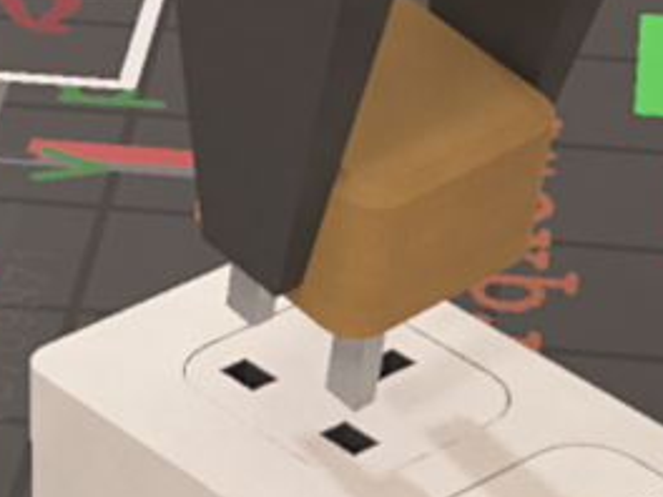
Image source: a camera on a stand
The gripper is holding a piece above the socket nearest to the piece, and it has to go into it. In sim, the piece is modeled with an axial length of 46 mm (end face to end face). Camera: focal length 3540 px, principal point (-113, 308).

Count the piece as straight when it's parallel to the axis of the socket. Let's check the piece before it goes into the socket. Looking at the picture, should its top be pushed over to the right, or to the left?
Left
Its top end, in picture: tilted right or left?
right
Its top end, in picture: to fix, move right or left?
left
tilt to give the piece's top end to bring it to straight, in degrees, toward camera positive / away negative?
-10°
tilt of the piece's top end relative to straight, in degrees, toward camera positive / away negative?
+10°
